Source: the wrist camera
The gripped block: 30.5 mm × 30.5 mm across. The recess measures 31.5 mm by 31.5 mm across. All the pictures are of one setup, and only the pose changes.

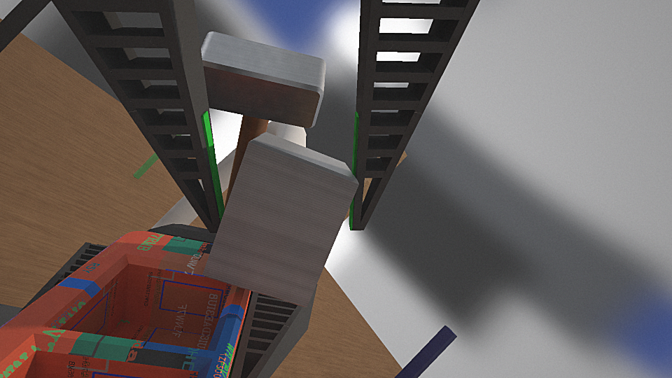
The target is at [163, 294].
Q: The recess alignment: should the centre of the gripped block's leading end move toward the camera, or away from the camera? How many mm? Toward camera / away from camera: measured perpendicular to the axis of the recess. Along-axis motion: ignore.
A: toward, 13.9 mm
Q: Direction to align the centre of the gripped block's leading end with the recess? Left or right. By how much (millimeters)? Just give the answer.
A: left, 25.7 mm

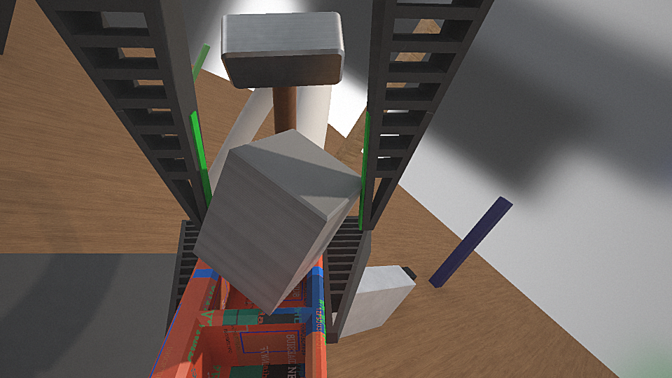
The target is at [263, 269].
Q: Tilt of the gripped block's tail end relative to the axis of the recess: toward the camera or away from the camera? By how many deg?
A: toward, 9°
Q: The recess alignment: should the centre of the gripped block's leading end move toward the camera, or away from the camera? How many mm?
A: away, 4.3 mm
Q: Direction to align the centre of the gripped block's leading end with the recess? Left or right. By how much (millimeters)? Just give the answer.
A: right, 0.8 mm

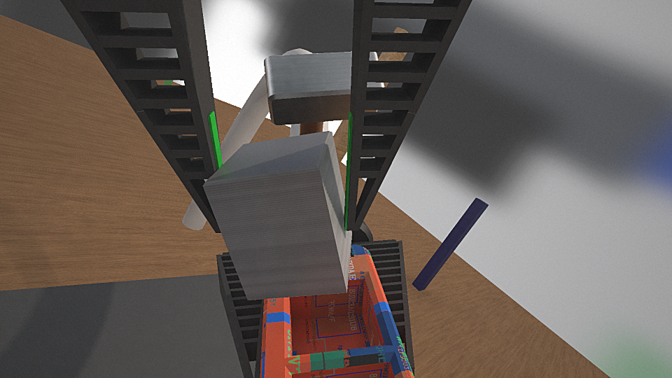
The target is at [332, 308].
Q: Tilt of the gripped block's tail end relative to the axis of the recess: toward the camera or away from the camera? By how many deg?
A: away, 4°
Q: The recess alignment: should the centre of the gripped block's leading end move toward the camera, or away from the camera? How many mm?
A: away, 0.5 mm
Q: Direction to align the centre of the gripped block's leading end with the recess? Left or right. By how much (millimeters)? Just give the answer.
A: right, 9.4 mm

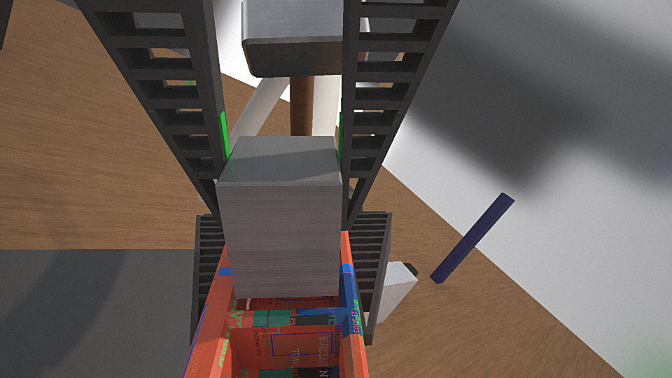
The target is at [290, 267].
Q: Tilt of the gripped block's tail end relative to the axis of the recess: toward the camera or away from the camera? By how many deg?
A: 0°
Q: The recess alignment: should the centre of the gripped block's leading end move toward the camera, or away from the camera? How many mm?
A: 0.0 mm
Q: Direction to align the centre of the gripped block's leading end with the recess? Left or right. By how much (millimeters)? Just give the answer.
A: 0.0 mm

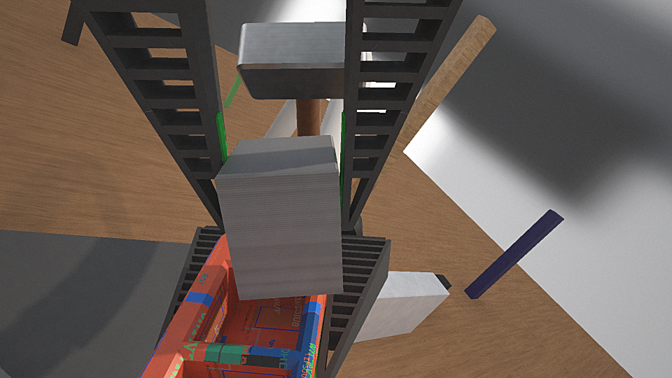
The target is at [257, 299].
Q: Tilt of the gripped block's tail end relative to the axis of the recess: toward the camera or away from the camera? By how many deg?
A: away, 6°
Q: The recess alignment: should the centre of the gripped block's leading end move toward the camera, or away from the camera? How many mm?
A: toward, 2.2 mm
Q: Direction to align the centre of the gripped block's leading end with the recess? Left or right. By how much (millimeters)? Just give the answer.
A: left, 13.2 mm

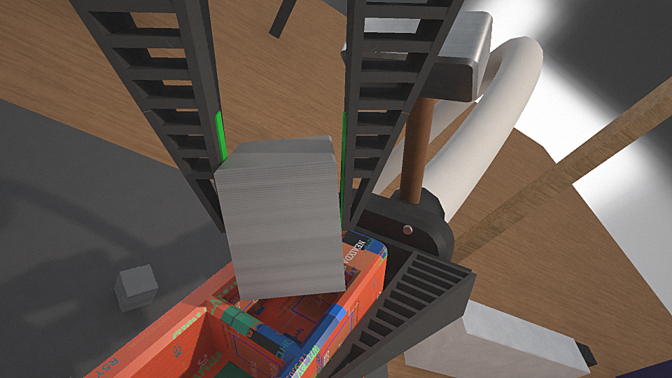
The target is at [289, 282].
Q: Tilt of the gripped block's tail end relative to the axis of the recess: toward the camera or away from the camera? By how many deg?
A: away, 10°
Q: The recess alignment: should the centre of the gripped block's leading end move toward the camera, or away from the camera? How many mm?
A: toward, 1.4 mm
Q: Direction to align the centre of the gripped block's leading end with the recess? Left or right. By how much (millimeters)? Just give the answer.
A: left, 2.4 mm

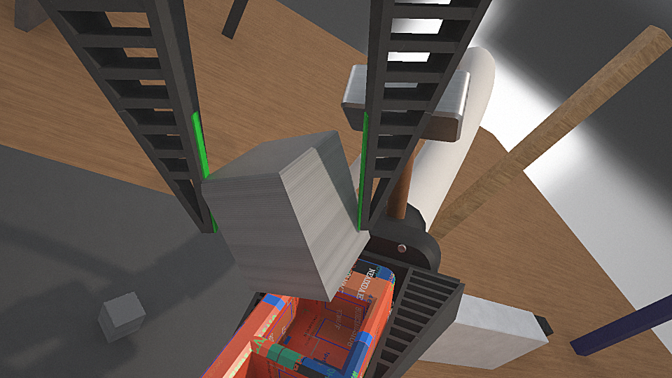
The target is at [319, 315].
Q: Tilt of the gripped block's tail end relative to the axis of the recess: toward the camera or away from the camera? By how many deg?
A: away, 9°
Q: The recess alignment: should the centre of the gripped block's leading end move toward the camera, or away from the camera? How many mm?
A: away, 2.6 mm
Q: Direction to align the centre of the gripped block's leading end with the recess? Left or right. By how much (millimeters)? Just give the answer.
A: right, 1.9 mm

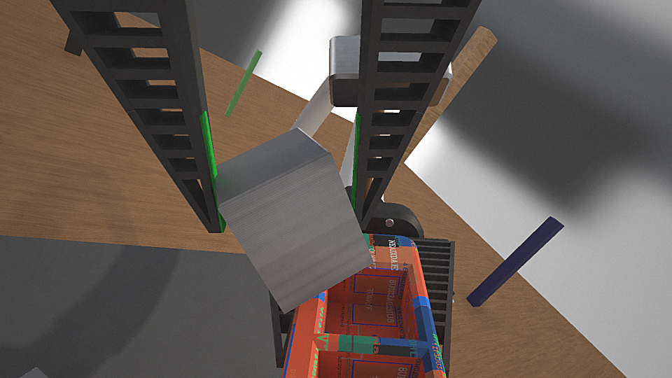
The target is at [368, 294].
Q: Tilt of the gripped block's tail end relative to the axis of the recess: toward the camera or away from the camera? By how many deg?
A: toward, 2°
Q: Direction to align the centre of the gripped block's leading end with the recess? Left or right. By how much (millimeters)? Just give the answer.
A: right, 19.1 mm
